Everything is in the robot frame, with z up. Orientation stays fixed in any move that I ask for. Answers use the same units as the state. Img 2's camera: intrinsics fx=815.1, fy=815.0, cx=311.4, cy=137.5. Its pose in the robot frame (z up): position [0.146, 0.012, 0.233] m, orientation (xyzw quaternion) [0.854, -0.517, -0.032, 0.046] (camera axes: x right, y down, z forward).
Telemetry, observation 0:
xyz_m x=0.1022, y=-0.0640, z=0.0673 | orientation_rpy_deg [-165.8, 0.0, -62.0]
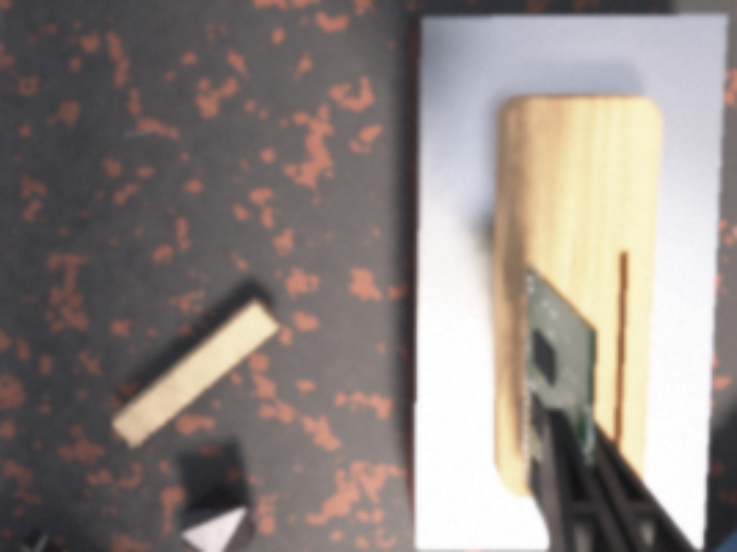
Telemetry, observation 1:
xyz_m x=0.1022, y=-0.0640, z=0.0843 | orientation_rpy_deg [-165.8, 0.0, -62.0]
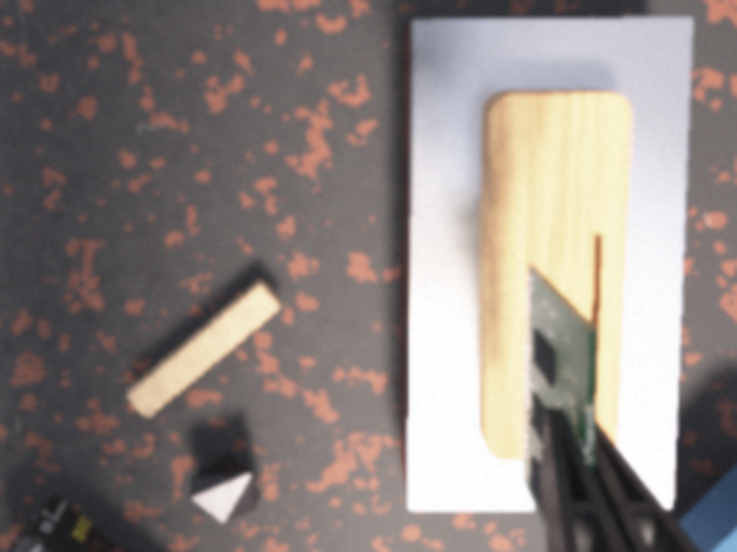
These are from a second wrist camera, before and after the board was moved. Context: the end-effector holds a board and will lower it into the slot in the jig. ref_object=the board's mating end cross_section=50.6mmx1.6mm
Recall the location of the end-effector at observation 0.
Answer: x=0.1022, y=-0.0640, z=0.0673
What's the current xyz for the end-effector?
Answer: x=0.1022, y=-0.0640, z=0.0843
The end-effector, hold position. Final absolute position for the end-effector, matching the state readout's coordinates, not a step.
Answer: x=0.1022, y=-0.0640, z=0.0843
